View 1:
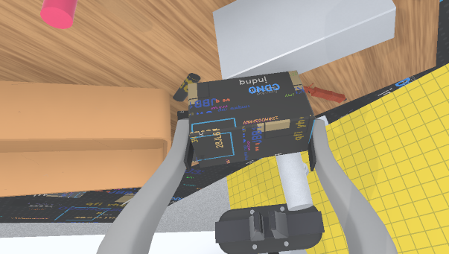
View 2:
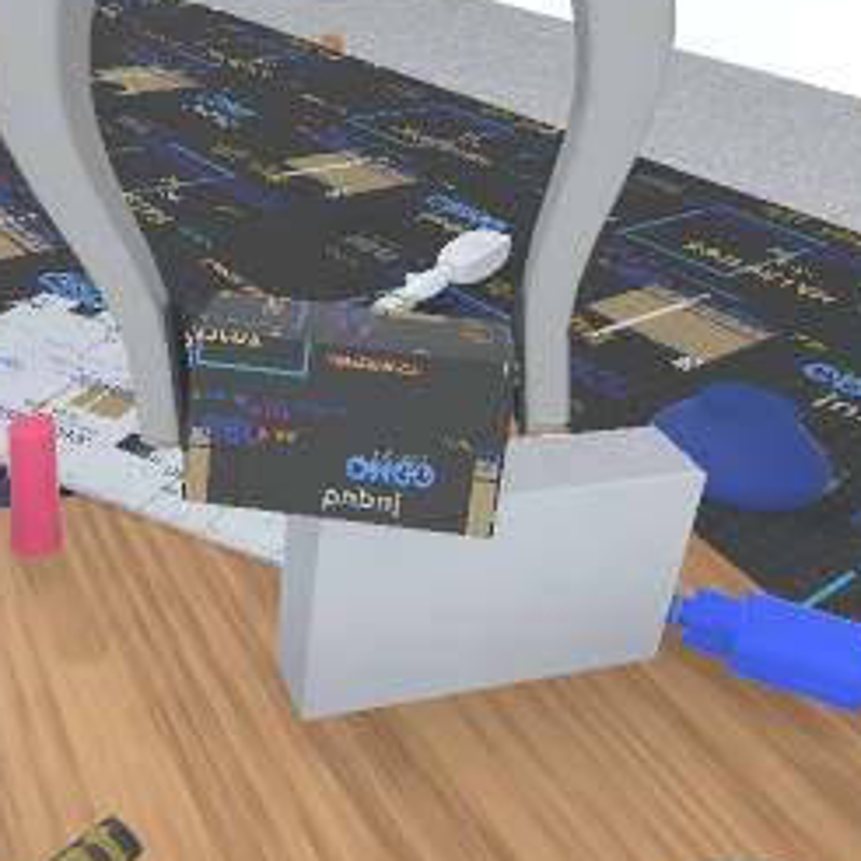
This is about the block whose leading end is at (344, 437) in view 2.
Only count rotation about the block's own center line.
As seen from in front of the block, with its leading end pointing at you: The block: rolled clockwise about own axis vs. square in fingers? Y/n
yes

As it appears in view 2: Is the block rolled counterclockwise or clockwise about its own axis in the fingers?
clockwise

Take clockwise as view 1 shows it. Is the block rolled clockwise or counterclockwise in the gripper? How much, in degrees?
counterclockwise, 10.3°

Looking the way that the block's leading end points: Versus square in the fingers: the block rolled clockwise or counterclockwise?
counterclockwise
